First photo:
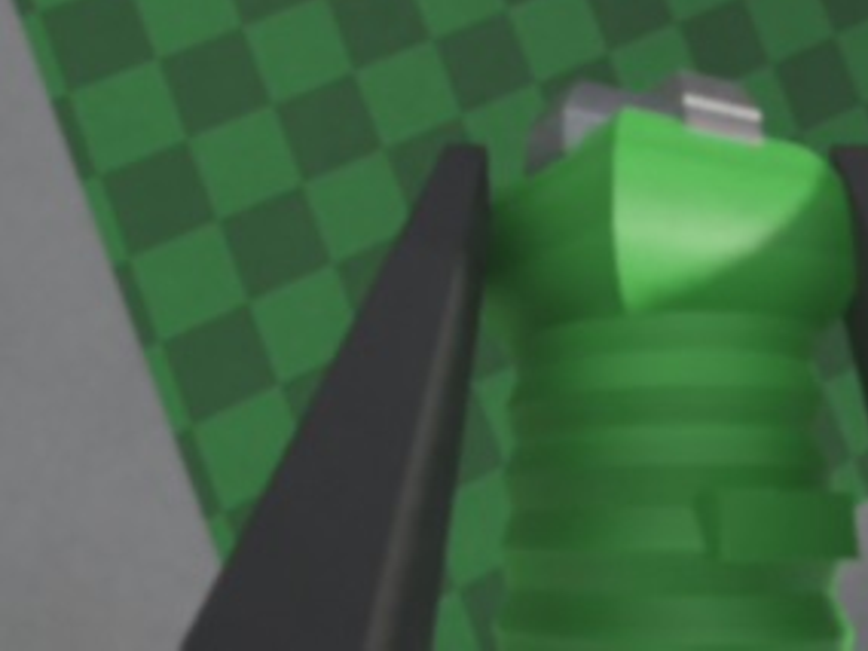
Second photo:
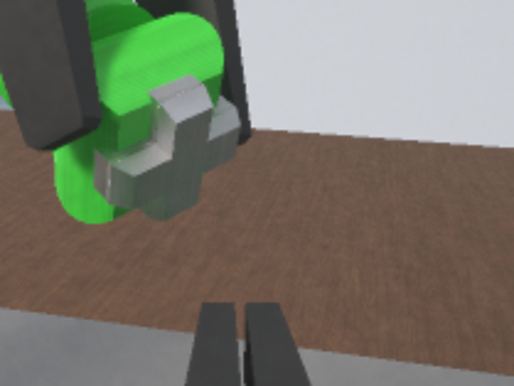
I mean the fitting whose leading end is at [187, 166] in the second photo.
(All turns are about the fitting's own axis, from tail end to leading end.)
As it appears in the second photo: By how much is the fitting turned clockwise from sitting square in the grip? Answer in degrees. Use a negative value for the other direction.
-30
